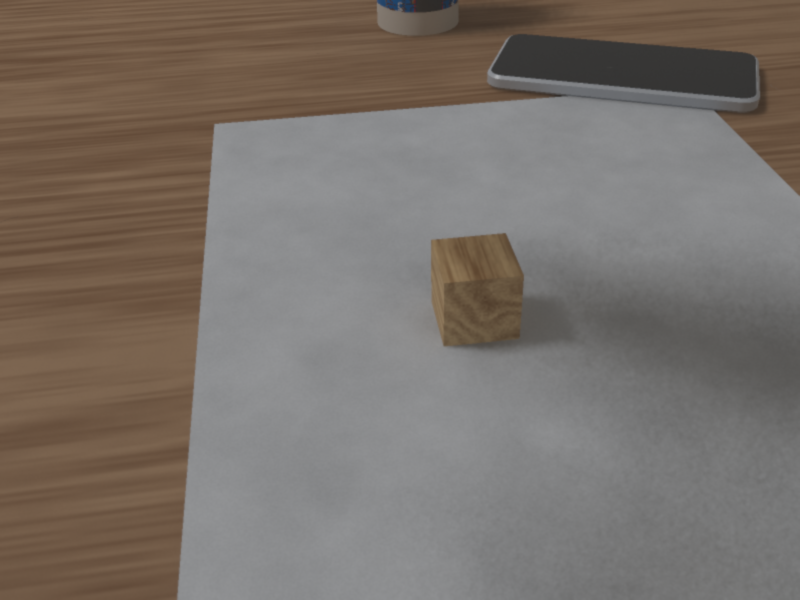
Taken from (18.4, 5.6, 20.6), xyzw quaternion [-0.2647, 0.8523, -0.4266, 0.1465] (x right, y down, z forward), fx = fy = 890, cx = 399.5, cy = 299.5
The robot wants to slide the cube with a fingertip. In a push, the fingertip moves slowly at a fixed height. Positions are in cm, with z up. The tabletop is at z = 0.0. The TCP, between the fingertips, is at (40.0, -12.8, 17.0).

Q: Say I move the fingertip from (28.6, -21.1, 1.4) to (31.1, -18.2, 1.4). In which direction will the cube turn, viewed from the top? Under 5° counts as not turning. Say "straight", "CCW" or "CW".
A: straight
